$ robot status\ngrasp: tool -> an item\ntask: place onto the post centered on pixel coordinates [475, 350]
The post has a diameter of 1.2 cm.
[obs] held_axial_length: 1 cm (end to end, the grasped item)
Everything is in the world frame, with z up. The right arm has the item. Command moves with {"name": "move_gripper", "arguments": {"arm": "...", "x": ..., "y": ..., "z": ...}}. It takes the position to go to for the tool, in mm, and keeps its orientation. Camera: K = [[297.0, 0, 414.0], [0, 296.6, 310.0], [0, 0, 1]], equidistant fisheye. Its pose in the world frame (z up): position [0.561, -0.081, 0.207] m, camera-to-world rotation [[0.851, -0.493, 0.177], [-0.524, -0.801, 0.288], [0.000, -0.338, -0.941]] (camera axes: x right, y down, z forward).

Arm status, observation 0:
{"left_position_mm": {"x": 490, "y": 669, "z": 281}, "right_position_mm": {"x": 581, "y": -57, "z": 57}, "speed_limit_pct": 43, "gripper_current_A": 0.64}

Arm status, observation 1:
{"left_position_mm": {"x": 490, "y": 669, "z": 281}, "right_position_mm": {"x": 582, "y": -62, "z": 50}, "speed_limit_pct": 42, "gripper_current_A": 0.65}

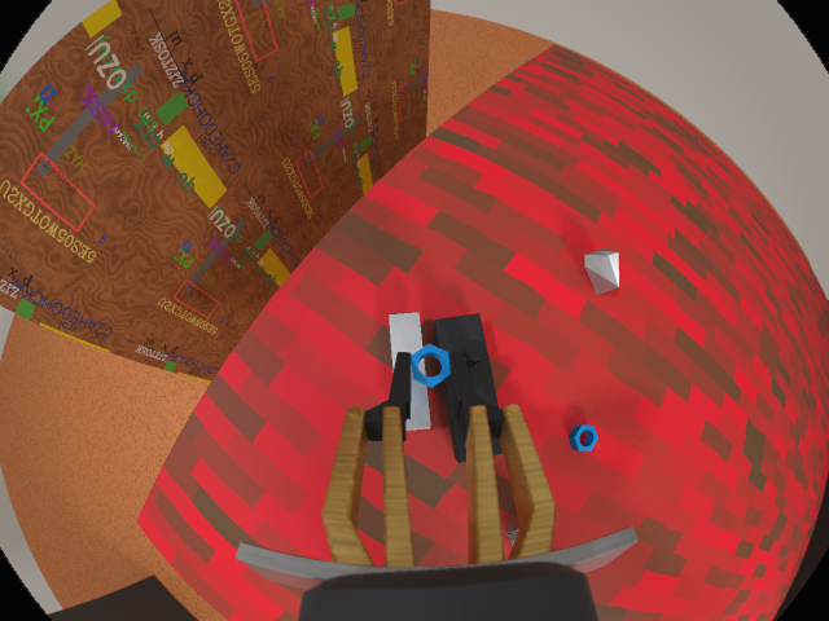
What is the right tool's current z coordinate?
50 mm
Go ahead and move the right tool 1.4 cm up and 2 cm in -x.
{"name": "move_gripper", "arguments": {"arm": "right", "x": 562, "y": -62, "z": 64}}
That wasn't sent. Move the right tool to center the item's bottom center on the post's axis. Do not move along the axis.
{"name": "move_gripper", "arguments": {"arm": "right", "x": 608, "y": -68, "z": 50}}
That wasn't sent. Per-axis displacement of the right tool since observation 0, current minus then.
{"x": 1, "y": -5, "z": -7}
